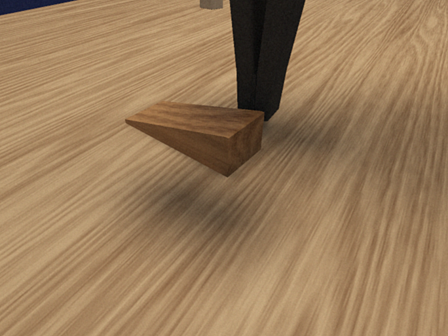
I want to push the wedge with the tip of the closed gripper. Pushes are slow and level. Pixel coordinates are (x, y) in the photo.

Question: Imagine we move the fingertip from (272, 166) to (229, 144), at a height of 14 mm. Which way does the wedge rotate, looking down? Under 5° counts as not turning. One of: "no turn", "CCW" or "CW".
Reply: no turn
